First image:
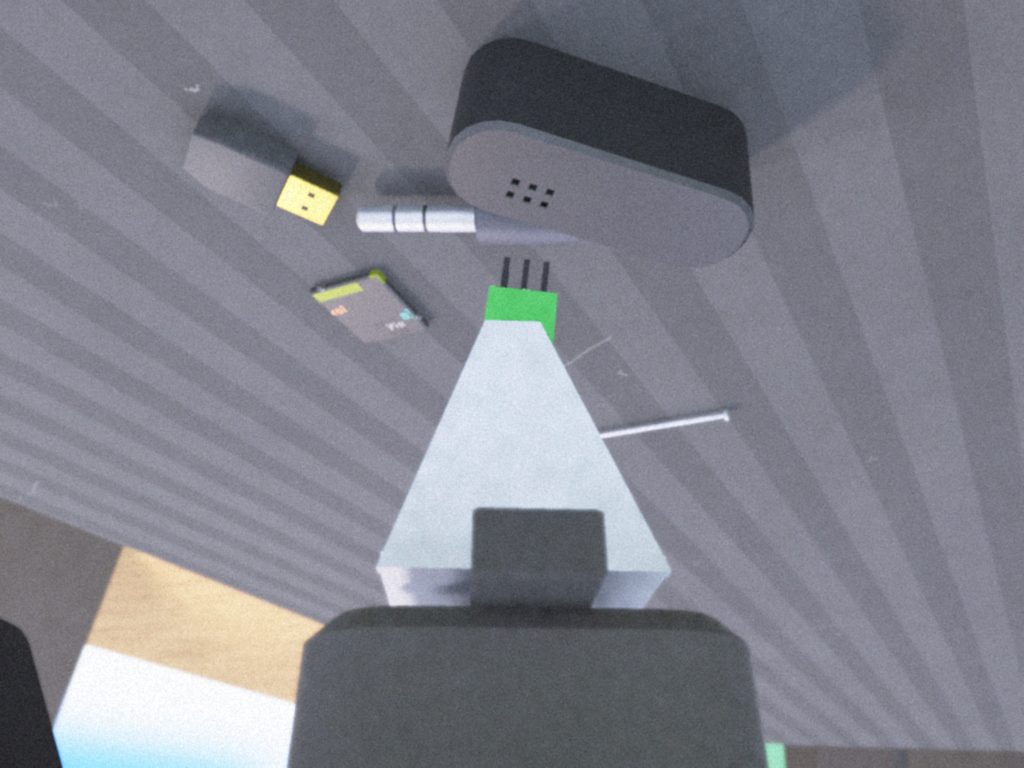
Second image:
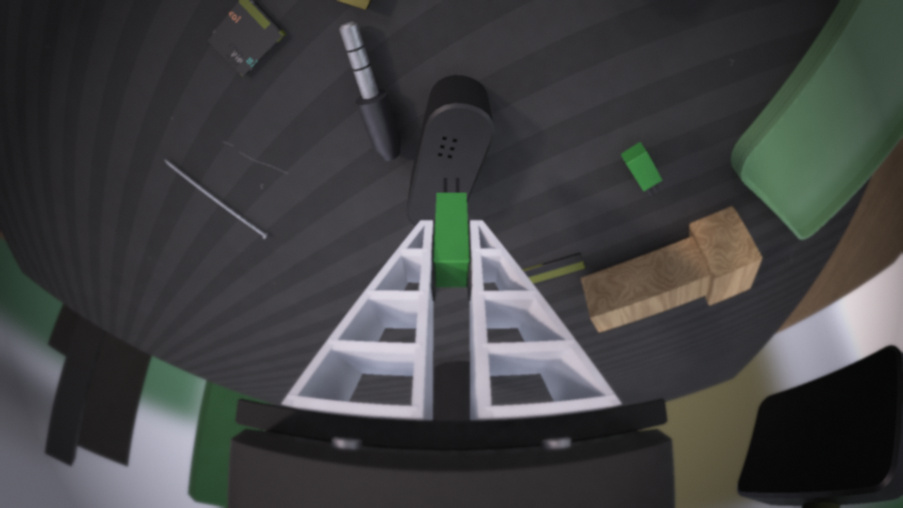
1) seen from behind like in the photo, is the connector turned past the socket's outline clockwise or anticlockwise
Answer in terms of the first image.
anticlockwise
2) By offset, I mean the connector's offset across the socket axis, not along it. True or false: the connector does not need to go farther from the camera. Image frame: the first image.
False
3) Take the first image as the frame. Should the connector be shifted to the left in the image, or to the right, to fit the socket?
It should be shifted to the left.
